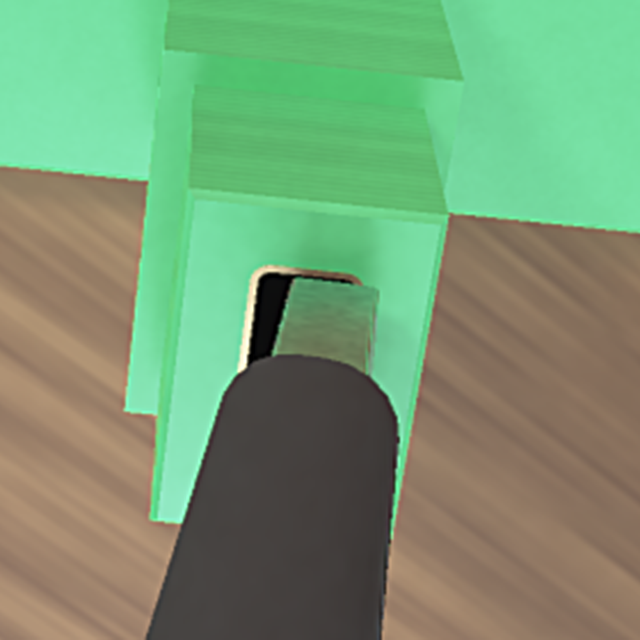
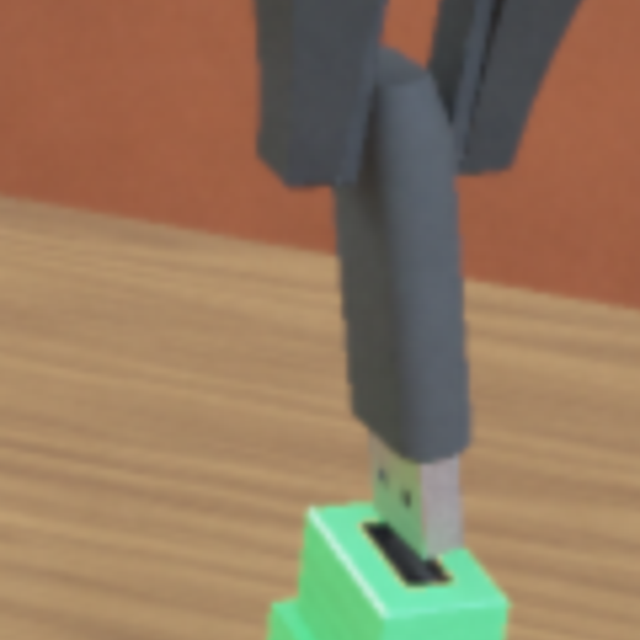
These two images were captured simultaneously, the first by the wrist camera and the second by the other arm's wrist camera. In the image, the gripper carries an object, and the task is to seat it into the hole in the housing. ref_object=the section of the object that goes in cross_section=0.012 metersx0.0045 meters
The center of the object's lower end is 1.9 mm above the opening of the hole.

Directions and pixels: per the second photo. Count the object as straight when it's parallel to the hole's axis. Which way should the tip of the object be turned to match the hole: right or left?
Left
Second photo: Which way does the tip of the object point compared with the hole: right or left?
Right
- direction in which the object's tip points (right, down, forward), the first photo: [0.18, -0.26, 0.95]
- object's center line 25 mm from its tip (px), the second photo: x=402, y=314
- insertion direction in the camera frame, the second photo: [-0.03, 0.89, 0.46]
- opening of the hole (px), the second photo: x=405, y=552
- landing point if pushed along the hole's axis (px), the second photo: x=416, y=545
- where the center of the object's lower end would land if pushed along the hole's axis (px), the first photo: x=326, y=363
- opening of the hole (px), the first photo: x=293, y=378
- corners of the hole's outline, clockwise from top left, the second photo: x=358, y=523, x=404, y=518, x=454, y=582, x=406, y=588
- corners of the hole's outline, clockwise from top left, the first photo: x=258, y=269, x=358, y=280, x=326, y=481, x=231, y=471
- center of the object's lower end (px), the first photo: x=328, y=384
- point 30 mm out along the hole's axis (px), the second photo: x=440, y=294
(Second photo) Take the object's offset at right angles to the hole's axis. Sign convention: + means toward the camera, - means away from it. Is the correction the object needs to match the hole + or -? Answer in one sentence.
The correction is +.
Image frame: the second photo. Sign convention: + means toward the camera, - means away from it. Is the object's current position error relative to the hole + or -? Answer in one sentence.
The error is -.
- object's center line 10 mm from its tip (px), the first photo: x=307, y=490
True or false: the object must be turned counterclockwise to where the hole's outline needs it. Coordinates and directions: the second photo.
False
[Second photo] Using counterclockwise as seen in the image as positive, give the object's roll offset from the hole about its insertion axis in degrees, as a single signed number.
4
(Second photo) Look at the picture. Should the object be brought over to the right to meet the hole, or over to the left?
left
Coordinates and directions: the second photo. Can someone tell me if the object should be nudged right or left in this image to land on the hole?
It should be nudged left.
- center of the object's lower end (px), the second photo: x=418, y=530
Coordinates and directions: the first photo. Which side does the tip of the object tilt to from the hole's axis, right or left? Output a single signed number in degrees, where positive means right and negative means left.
8
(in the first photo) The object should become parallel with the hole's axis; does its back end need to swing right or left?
right
